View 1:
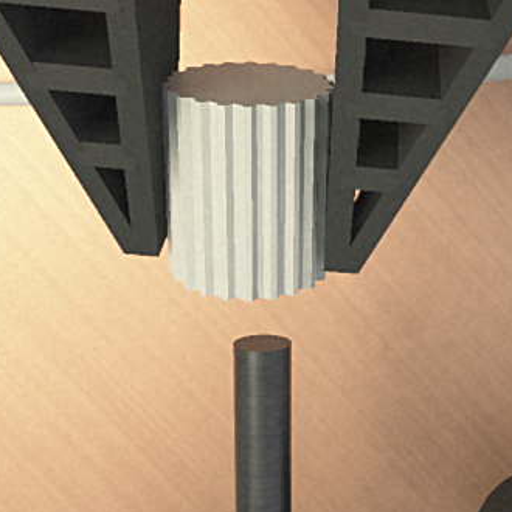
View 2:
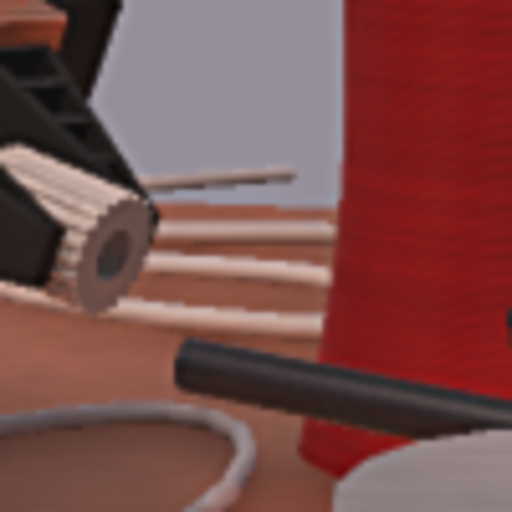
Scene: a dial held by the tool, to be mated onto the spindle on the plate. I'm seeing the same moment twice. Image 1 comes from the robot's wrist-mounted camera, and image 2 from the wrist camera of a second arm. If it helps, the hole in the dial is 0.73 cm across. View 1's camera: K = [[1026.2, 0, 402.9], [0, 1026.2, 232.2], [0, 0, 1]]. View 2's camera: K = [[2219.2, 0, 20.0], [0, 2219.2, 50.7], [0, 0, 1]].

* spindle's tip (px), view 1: (262, 342)
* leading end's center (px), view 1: (250, 265)
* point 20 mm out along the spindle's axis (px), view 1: (261, 177)
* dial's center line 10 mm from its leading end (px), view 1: (249, 176)
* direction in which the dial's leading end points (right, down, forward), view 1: [-0.05, 0.92, 0.39]
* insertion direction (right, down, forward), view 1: [-0.02, 0.98, 0.19]
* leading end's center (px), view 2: (113, 255)
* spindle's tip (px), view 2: (188, 364)
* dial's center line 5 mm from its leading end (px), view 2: (84, 242)
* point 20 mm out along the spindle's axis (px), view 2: (60, 338)
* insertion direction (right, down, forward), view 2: [0.81, 0.09, -0.58]
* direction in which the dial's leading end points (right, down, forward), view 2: [0.76, 0.30, -0.57]
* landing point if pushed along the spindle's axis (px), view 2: (194, 269)
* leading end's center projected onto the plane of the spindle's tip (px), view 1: (251, 376)

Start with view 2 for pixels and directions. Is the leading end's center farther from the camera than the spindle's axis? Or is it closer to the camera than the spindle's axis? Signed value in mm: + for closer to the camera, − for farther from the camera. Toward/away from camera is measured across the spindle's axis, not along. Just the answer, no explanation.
3

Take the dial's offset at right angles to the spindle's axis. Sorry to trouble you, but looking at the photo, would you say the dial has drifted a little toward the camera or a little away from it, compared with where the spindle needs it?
toward
